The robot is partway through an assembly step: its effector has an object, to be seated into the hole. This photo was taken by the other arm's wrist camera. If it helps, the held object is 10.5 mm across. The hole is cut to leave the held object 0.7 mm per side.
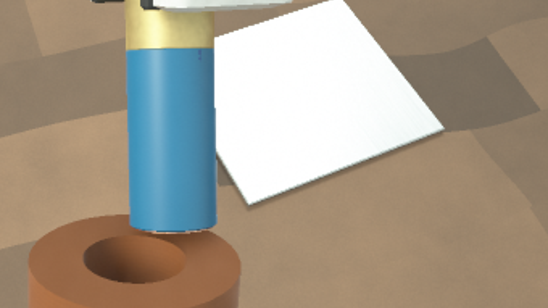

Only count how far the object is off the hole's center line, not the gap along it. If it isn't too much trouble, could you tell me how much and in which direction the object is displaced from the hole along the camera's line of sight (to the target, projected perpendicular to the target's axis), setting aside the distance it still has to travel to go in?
6.2 mm away from the camera
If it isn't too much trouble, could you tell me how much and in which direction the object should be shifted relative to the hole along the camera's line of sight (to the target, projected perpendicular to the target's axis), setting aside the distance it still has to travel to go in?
6.2 mm toward the camera
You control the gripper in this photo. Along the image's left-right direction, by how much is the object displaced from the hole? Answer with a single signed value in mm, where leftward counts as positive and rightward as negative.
-4.4 mm
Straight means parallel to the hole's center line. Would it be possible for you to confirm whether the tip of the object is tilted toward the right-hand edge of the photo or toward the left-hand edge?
It is tilted toward the right-hand edge.
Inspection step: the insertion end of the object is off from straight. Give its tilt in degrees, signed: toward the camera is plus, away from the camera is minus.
15°
